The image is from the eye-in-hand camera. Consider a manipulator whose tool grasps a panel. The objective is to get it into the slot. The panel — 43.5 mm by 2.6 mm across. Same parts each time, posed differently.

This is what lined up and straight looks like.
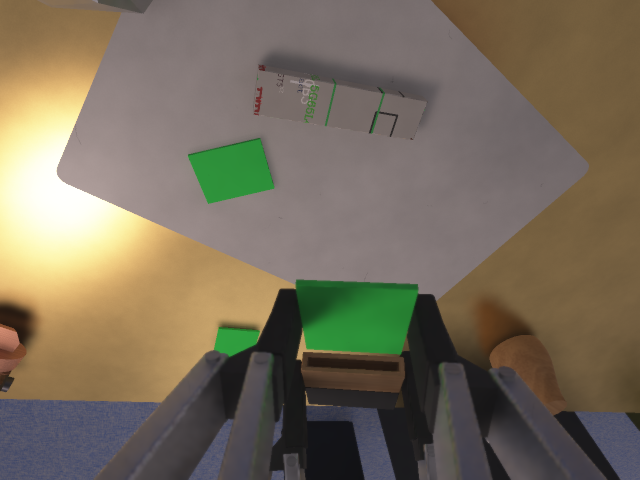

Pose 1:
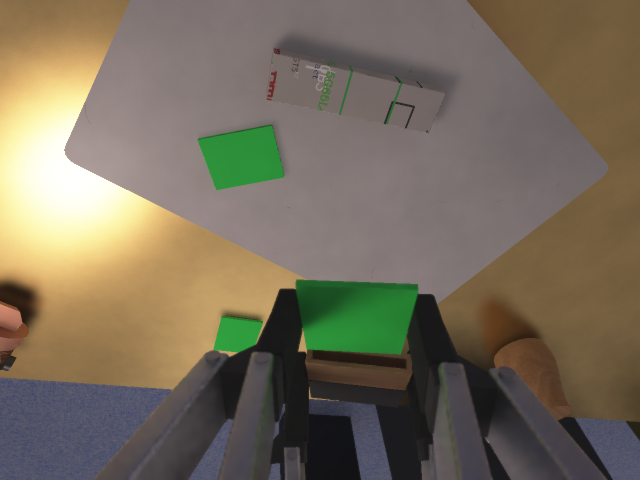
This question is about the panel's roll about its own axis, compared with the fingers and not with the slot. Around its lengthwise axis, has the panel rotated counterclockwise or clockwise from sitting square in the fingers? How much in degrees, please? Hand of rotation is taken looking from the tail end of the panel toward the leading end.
0 degrees

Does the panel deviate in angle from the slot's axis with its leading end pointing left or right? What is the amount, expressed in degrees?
1 degree right

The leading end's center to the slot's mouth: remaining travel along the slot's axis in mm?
10.4 mm

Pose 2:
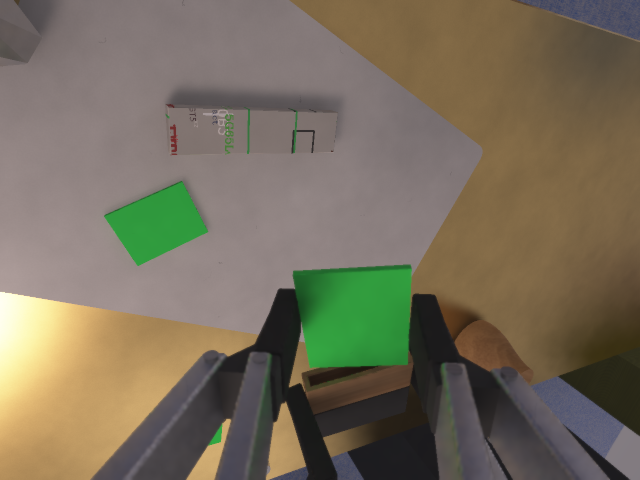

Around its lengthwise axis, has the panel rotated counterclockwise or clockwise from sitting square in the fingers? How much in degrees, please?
3 degrees counterclockwise

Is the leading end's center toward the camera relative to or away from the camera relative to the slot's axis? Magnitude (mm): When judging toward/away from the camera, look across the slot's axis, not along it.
0.4 mm toward

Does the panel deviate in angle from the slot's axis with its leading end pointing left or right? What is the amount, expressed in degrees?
2 degrees right

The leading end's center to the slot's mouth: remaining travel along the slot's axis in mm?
3.1 mm

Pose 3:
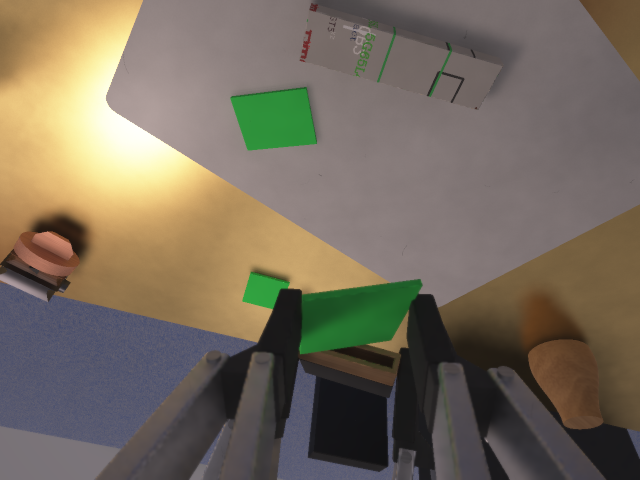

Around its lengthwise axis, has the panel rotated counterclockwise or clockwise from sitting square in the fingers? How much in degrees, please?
14 degrees counterclockwise

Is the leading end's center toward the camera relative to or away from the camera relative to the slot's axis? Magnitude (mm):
1.0 mm away

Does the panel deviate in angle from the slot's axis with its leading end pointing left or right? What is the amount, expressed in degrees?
8 degrees left

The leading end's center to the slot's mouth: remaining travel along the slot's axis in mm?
3.4 mm

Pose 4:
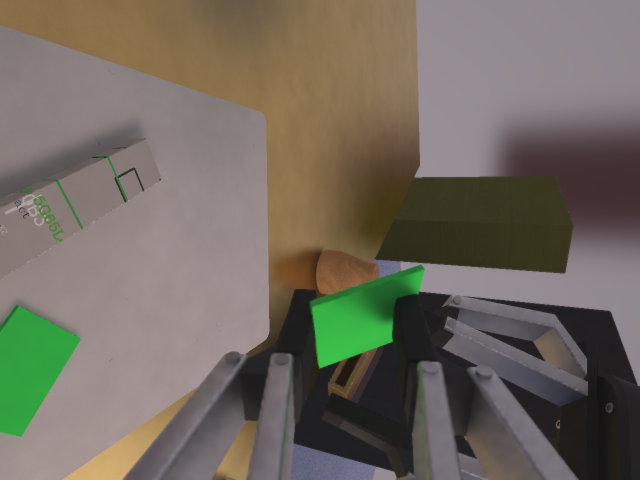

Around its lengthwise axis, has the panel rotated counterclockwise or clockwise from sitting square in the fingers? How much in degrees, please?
24 degrees counterclockwise

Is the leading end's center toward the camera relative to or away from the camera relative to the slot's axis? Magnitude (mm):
7.7 mm toward

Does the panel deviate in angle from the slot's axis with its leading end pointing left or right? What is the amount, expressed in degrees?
0 degrees

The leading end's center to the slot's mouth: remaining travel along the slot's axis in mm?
11.2 mm

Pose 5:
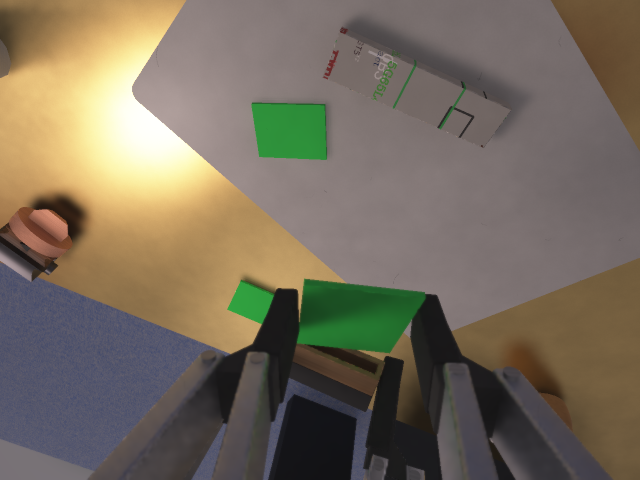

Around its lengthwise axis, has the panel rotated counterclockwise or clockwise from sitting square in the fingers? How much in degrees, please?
0 degrees

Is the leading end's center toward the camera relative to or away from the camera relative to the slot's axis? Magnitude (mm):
1.0 mm away

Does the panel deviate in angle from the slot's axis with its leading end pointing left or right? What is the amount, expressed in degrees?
4 degrees left

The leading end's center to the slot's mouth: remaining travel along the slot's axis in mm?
4.6 mm

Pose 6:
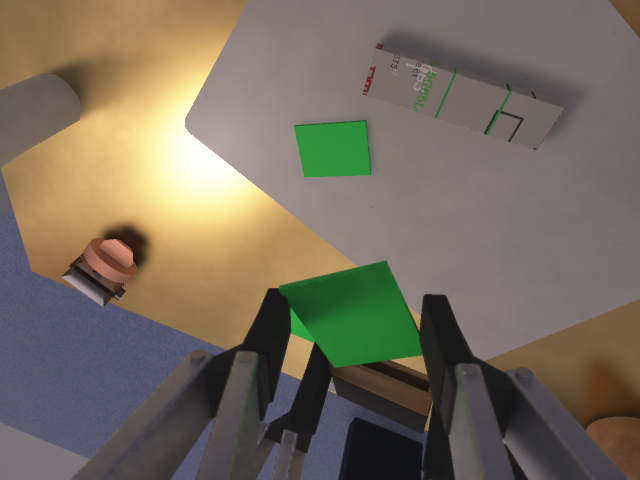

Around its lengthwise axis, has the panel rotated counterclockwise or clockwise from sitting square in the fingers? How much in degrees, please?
2 degrees clockwise

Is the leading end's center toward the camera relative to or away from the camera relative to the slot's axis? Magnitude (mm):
0.1 mm away

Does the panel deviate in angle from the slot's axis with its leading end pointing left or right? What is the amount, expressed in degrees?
19 degrees right

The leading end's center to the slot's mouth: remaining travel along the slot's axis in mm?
8.3 mm

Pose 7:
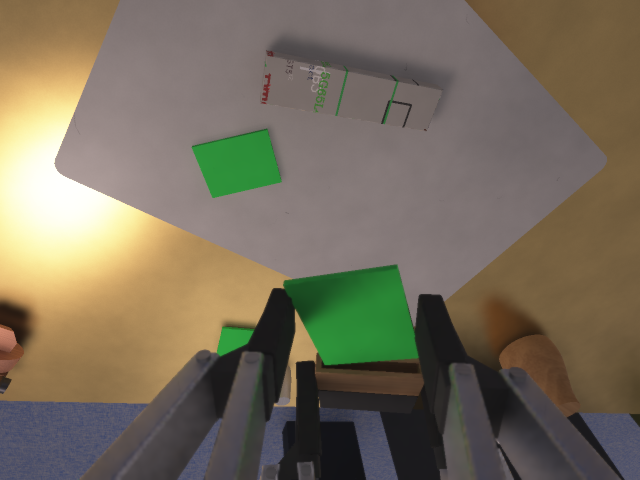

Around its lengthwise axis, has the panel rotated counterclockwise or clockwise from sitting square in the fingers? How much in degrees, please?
1 degree clockwise

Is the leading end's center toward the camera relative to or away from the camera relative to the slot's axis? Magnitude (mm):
0.3 mm toward

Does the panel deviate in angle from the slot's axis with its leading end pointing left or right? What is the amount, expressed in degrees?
17 degrees right

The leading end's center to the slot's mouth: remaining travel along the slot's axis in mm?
7.7 mm
